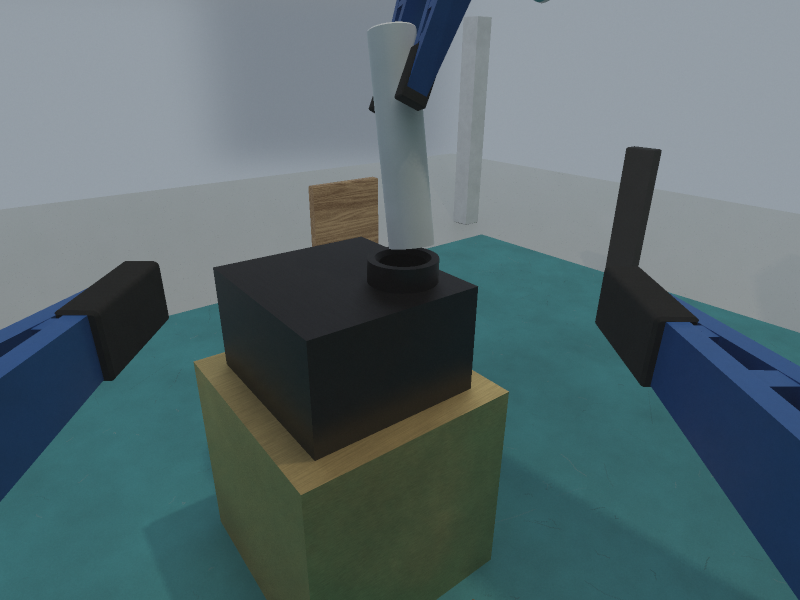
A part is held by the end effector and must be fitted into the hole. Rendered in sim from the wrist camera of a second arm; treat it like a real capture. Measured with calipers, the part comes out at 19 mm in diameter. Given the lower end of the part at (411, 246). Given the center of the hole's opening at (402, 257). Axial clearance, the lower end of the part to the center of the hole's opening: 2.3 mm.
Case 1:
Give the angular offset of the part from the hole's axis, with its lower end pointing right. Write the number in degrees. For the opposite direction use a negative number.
6
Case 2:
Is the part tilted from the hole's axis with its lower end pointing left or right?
Right
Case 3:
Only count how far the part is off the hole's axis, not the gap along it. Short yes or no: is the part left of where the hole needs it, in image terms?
No
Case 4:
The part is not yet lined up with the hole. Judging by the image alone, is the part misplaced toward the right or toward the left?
Toward the right
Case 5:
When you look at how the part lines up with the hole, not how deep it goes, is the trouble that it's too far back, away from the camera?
Yes
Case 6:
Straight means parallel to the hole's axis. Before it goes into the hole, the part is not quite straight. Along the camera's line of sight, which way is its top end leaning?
Away from the camera
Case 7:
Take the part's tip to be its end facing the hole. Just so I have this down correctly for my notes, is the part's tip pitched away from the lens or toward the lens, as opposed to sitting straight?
Toward
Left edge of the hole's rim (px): (379, 256)
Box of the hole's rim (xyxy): [379, 249, 426, 265]
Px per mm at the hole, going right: 2.5
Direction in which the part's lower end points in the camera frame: [0.10, 0.97, 0.21]
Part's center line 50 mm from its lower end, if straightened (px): (413, 119)
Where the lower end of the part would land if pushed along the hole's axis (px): (411, 251)
